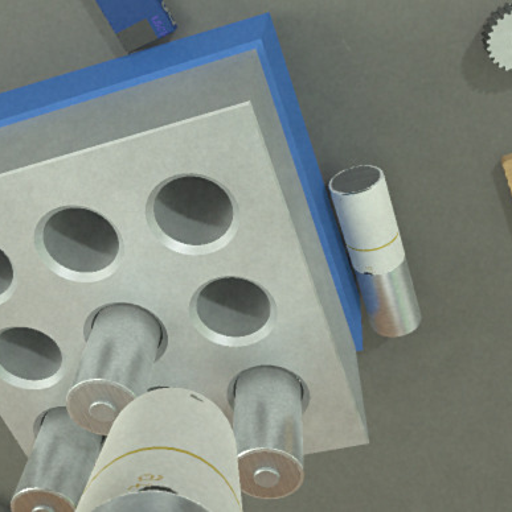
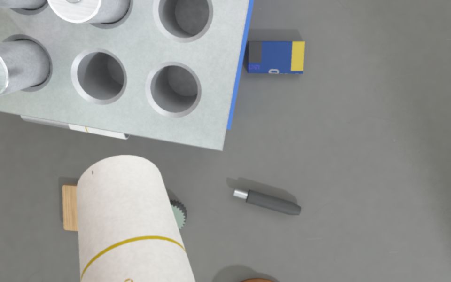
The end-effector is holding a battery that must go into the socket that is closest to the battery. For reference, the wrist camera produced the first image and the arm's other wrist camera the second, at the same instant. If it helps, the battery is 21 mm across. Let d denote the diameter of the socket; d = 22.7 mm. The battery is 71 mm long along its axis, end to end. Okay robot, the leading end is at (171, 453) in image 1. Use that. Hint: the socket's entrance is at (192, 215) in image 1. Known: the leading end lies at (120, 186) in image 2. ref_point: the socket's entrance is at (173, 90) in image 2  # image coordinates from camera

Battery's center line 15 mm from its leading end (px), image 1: (164, 495)
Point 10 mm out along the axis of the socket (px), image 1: (188, 234)
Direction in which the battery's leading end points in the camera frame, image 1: [-0.02, 0.06, 1.00]
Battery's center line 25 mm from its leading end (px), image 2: (136, 269)
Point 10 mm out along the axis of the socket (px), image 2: (168, 94)
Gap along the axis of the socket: 0.0836 m
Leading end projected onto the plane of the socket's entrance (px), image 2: (179, 108)
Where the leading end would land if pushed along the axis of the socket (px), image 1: (215, 196)
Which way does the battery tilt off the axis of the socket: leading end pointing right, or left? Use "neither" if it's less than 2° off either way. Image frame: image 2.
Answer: Left
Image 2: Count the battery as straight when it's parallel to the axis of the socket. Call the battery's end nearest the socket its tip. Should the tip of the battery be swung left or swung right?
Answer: It should be swung right.
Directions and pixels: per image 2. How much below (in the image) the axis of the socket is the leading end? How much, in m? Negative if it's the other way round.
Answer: +0.0088
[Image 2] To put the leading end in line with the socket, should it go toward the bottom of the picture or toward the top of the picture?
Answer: Up
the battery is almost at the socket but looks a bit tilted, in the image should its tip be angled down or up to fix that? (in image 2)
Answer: its tip should be angled down.
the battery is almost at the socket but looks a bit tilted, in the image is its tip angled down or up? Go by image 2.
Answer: its tip is angled up.
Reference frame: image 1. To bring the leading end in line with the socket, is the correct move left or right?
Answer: Left
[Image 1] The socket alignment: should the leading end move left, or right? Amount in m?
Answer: Left, 0.0053 m
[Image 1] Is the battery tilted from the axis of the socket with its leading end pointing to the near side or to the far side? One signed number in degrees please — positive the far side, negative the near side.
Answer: +30
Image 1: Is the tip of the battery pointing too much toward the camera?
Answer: No
